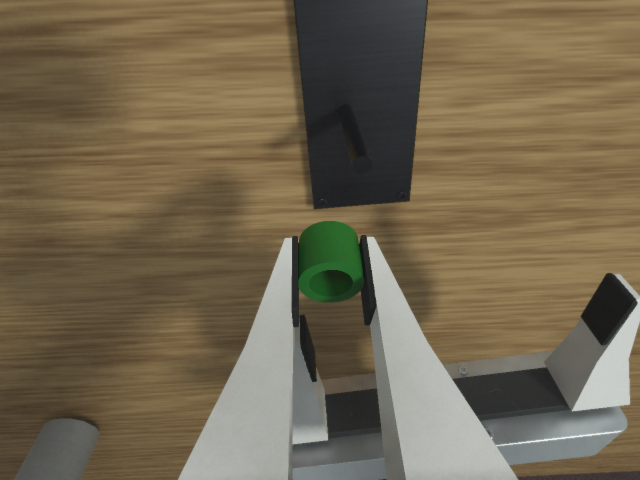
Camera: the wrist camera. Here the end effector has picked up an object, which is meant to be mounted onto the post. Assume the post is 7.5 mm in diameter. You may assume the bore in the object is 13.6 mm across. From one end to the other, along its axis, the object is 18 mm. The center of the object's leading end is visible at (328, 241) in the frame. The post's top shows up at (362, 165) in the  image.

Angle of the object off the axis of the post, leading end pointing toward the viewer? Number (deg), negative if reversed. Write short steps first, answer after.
If it were straight, the object would be seen about 38° from end-on
It's seen about 46° from end-on
Its rear end leans 46 - 38 = 8° away from the viewer, so its leading end points toward the viewer
Answer: +8

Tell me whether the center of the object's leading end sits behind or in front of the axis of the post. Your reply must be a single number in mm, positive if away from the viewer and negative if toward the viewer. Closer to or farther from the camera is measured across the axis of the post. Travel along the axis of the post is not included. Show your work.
Leading end at (328, 241), post at (362, 165)
Gap along the axis ≈ 27.3 mm
Pushed straight on, it lands at (324, 200)
Its miss has a component of 27.0 px away from the viewer
Scale that way ≈ 2.26 px/mm
Offset = 27.0 / 2.26 = 11.9 mm
Answer: +11.9
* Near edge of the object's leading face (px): (322, 220)
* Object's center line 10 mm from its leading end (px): (329, 264)
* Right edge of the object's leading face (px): (357, 237)
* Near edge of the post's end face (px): (360, 156)
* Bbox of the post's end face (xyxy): [352, 156, 371, 174]
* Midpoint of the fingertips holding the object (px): (328, 246)
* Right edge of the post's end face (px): (371, 163)
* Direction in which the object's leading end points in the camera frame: [-0.02, -0.72, 0.70]
